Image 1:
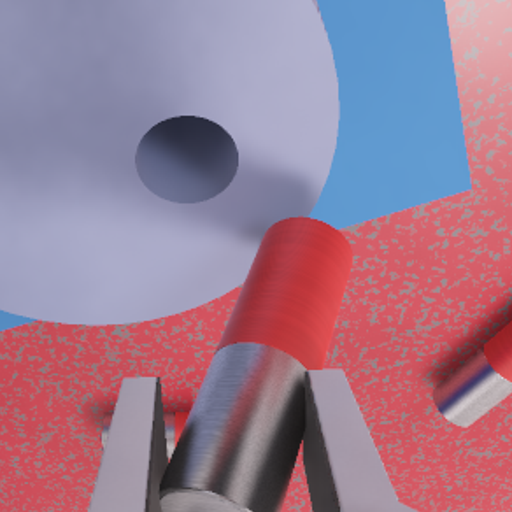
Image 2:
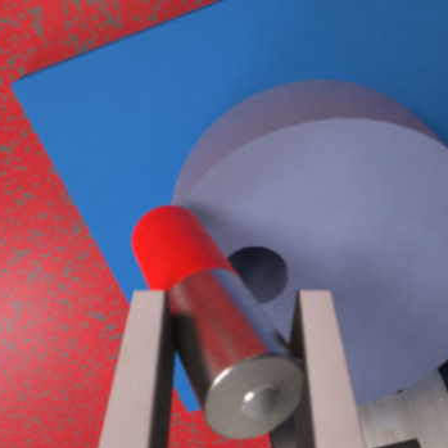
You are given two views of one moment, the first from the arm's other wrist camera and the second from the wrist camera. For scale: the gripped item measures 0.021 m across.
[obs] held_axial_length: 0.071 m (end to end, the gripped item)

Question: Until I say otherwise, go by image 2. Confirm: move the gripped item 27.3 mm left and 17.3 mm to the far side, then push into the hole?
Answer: No. That move goes the wrong way. Tilt the gripped item's rear end 20° left and 2° to the far side, pivoting on its tip. Move the gripped item 27.3 mm right and 17.3 mm to the far side. Then push it straight in.
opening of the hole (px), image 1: (186,161)
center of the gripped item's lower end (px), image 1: (306,252)
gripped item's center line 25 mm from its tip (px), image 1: (279,331)
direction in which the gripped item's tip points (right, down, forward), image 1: [0.34, -0.71, 0.62]
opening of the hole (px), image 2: (254,276)
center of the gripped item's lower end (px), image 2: (167,238)
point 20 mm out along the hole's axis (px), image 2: (256,312)
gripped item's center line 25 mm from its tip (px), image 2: (191,280)
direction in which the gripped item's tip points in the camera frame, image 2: [-0.34, -0.53, 0.78]
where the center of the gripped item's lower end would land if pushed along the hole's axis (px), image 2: (171,223)
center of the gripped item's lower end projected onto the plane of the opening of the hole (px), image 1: (301,224)

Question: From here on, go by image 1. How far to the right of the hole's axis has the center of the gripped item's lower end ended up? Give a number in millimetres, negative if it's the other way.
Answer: 24.4

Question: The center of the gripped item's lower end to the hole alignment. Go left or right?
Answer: left
